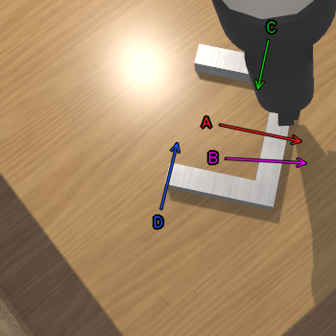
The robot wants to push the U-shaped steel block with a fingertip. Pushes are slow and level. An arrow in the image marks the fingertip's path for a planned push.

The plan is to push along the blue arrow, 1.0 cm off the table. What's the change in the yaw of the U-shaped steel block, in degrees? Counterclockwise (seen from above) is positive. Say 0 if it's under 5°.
-19

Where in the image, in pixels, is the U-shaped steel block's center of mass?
(248, 128)

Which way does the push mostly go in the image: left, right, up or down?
up

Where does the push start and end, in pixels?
From (161, 208) to (177, 143)
